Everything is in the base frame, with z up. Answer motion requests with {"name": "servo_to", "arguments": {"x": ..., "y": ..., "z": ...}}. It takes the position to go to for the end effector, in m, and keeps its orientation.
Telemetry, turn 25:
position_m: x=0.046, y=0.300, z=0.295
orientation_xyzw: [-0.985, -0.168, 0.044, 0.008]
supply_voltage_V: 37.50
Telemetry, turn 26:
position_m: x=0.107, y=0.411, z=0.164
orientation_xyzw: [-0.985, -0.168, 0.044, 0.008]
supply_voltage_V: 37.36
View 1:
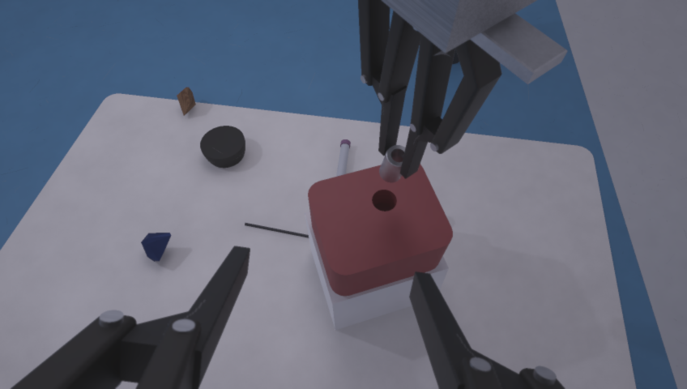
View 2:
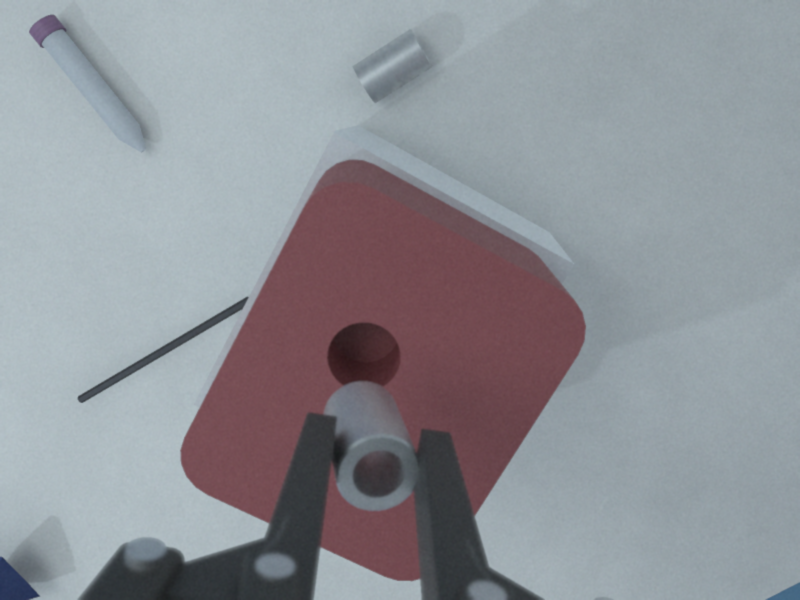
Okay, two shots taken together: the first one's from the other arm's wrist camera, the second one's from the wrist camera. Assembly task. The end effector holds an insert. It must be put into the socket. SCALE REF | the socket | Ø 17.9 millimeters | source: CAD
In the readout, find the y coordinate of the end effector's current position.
0.411 m
